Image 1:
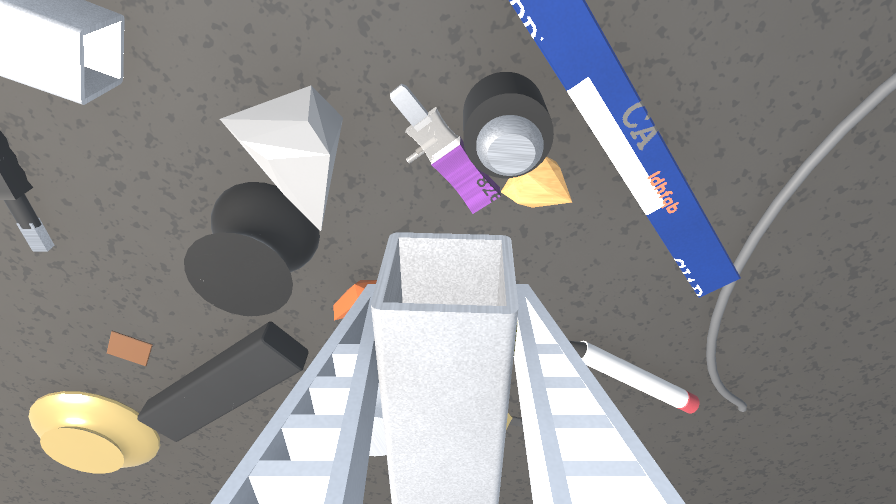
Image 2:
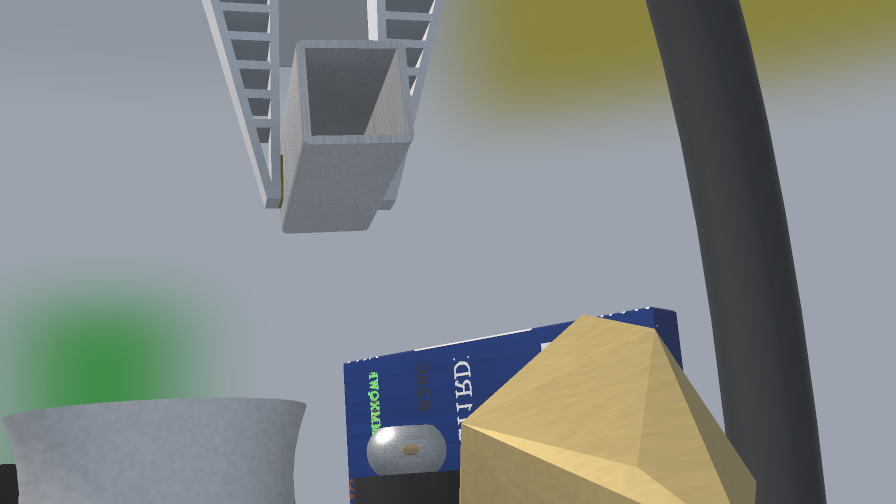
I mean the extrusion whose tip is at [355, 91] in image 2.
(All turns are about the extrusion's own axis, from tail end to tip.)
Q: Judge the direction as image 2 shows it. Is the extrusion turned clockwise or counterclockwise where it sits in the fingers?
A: Counterclockwise

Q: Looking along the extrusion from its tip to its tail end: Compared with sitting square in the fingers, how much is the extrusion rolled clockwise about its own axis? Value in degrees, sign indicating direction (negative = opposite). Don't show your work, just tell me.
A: -3

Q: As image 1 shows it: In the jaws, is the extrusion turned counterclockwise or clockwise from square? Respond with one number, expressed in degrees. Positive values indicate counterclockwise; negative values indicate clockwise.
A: -3

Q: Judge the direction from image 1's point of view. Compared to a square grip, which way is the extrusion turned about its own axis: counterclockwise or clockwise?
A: Clockwise
